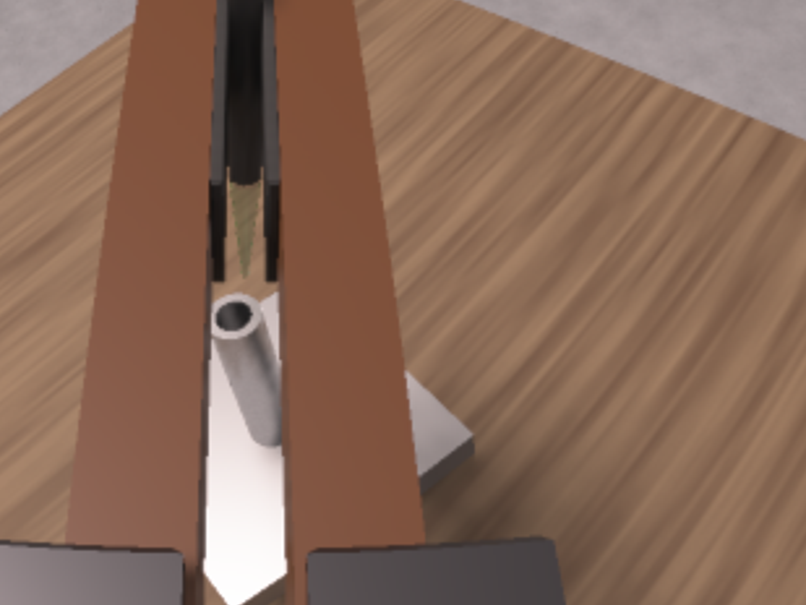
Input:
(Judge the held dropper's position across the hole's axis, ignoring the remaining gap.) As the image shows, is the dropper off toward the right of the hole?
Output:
Yes
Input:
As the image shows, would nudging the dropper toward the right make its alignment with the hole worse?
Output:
Yes
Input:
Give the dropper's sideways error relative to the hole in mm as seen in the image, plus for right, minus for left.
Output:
+4 mm
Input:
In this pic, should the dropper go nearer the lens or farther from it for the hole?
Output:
Nearer
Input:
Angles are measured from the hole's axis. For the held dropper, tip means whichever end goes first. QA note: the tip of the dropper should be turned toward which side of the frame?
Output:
Right
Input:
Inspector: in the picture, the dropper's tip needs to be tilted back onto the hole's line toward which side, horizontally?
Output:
Right
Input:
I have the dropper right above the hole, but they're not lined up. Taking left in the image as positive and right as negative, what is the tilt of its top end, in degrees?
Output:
-11°
